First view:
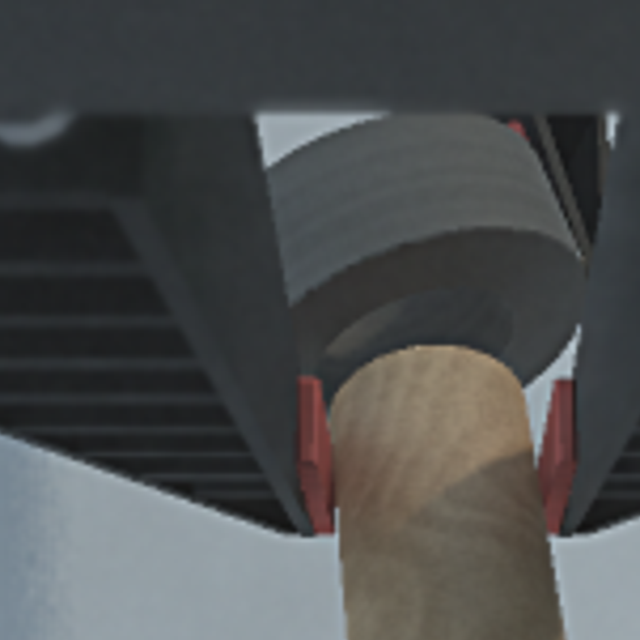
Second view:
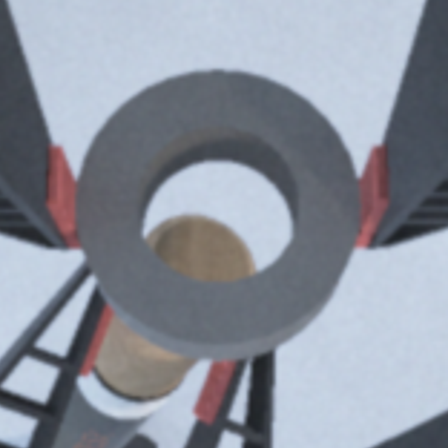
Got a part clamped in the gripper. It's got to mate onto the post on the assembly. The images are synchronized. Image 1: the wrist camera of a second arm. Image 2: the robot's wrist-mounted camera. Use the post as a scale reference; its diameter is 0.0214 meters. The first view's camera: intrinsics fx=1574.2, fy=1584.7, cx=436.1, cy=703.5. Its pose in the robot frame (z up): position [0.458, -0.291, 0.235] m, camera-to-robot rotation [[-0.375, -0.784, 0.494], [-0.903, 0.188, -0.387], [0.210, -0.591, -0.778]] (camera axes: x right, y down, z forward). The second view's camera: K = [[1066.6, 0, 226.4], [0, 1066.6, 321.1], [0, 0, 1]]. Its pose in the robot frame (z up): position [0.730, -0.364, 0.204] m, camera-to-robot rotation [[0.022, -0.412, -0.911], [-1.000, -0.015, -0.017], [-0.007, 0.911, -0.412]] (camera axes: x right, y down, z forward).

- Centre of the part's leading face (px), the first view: (414, 355)
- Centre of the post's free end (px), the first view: (426, 403)
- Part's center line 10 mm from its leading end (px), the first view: (386, 282)
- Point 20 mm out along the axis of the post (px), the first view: (410, 273)
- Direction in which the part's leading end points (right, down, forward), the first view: [0.33, 0.89, -0.30]
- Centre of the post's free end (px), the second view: (201, 266)
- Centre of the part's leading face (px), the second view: (218, 232)
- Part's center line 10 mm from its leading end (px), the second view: (217, 213)
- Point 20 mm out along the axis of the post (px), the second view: (237, 217)
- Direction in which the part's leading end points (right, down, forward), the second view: [-0.01, 0.20, 0.98]
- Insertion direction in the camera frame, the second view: [-0.30, 0.33, 0.90]
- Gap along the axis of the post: 9.4 mm
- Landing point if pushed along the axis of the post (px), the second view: (202, 254)
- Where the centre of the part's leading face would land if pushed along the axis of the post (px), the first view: (422, 417)
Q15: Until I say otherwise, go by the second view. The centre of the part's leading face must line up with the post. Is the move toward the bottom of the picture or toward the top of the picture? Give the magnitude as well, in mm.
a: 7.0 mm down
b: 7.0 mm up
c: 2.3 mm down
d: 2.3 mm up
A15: c
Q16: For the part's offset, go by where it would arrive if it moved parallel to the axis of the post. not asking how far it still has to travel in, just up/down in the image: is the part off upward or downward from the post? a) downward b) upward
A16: b
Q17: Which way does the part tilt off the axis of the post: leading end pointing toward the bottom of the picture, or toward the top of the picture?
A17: Up
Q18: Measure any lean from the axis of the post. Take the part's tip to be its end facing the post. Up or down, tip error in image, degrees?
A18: Up 9°
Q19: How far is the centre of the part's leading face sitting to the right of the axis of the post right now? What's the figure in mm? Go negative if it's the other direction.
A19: 0.1
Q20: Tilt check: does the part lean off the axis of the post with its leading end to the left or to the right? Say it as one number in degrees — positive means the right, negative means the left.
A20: 17
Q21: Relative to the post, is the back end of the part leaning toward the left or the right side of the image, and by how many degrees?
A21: Toward the left side, 17 degrees
